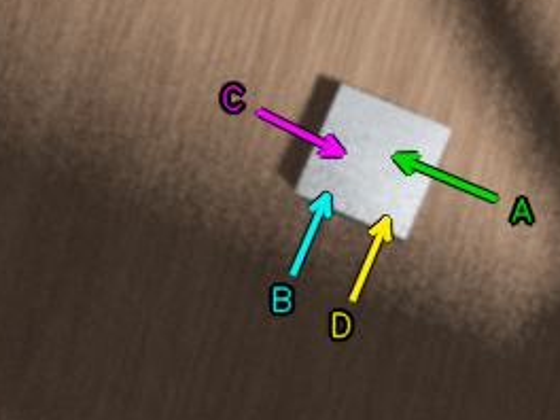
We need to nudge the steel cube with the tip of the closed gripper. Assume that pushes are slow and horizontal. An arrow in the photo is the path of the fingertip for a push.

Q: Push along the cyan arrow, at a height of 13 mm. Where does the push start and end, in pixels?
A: From (293, 273) to (326, 196)

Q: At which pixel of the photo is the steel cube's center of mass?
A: (373, 169)

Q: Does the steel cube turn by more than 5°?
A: Yes.
